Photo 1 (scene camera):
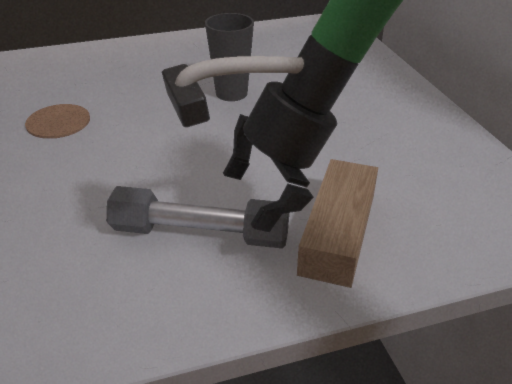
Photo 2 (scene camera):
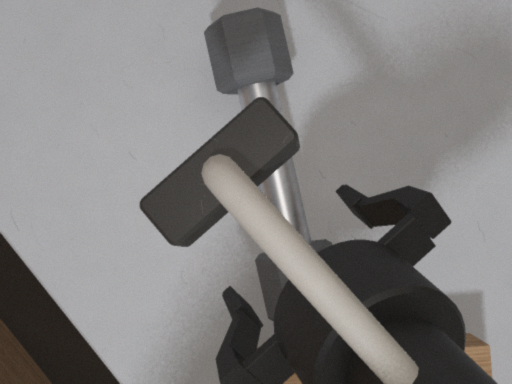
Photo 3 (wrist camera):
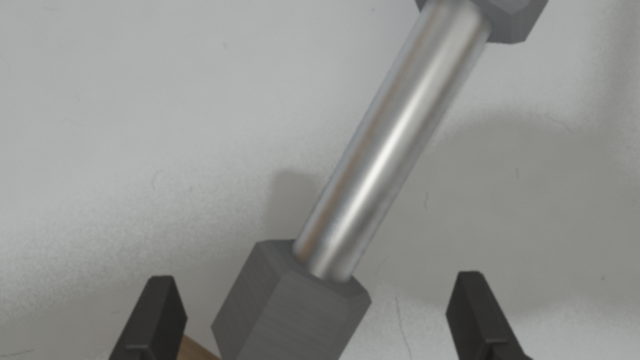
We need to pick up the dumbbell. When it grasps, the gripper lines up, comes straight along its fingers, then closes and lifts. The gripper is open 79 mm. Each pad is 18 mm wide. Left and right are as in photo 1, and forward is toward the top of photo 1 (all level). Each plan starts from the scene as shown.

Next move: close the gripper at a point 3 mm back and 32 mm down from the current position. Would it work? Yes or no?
No

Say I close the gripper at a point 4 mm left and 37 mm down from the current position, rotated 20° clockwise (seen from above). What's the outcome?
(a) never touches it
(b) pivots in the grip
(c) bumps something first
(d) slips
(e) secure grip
b
